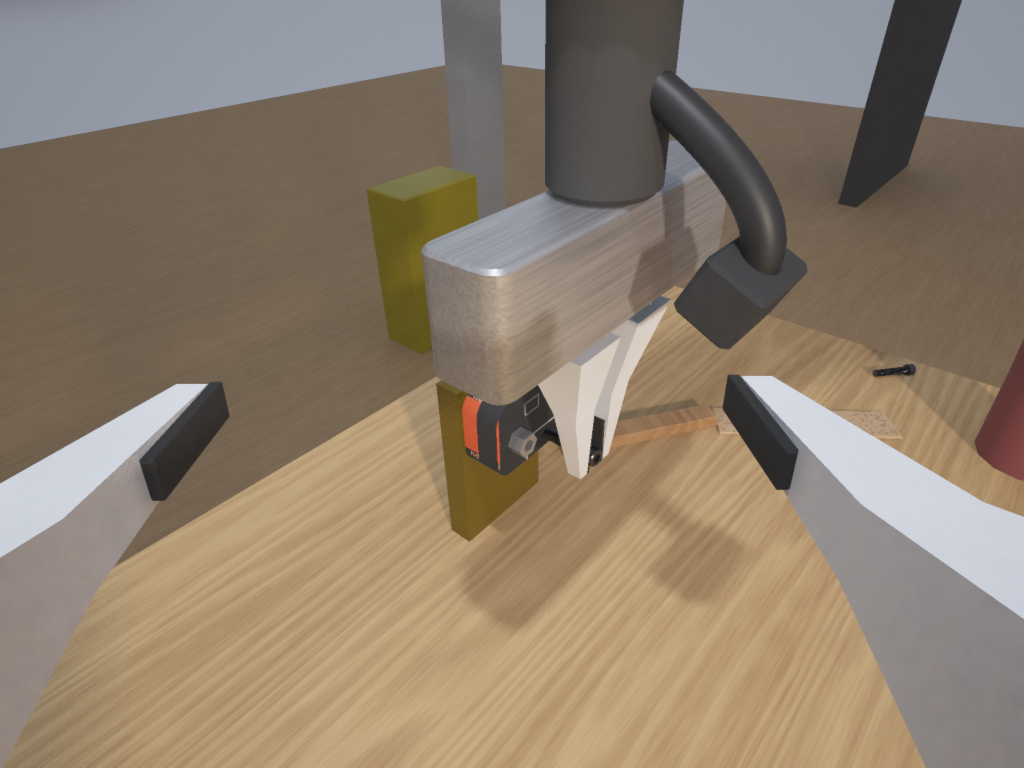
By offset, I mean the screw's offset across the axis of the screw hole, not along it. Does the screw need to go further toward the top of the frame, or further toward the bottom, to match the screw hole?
Further toward the bottom
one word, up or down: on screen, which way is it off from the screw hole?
up
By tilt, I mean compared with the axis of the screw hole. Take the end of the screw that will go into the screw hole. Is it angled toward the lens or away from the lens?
Away from the lens
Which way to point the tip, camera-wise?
Toward the camera.
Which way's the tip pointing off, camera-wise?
Away from the camera.
